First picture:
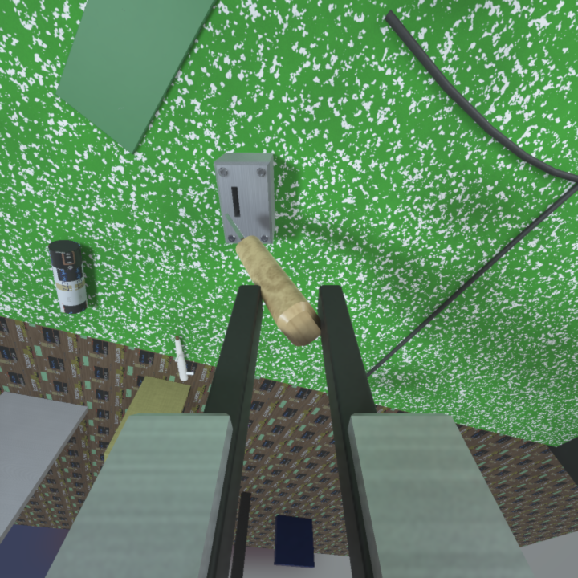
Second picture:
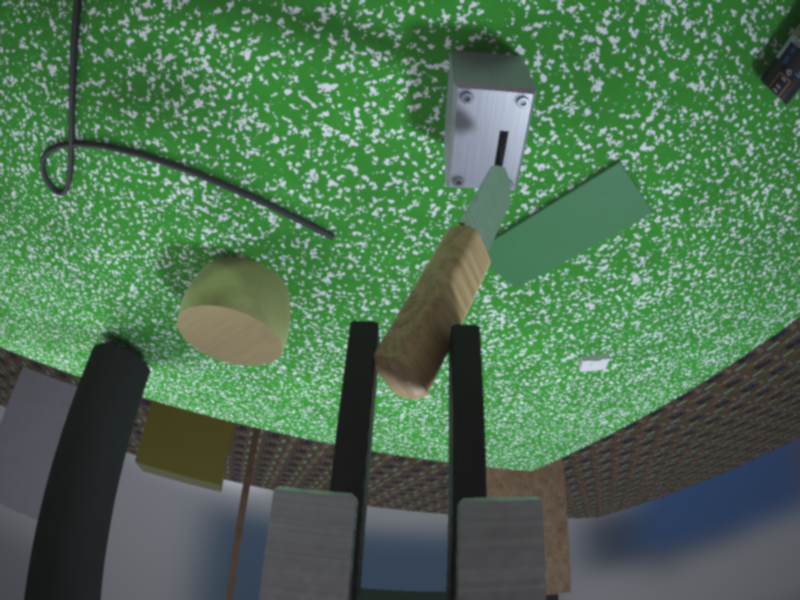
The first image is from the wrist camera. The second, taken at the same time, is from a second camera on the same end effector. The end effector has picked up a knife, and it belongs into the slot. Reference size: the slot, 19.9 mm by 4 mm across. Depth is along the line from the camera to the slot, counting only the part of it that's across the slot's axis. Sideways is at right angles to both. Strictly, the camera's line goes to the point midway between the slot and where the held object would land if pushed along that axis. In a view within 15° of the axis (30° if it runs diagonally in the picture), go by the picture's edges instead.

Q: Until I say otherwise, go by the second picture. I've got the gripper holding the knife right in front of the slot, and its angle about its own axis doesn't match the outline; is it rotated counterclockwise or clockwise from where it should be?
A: It's rotated 28° counterclockwise from where it should be.
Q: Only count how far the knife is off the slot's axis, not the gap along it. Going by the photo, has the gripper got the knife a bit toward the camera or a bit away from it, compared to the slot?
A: A bit toward the camera, 4.2 mm.
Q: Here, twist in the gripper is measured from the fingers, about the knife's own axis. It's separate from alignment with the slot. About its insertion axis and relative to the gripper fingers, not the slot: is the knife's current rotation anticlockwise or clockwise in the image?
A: anticlockwise
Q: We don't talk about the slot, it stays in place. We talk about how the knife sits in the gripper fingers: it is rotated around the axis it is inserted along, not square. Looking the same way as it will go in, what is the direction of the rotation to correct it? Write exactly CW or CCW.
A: CW
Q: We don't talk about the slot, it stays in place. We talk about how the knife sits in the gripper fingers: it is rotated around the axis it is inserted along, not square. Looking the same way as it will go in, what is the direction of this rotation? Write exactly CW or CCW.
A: CCW
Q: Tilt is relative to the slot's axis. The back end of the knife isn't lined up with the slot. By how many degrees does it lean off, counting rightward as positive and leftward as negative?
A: -22°
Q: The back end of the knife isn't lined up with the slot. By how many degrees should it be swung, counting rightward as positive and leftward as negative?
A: +22°
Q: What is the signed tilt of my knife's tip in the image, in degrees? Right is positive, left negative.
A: 22°
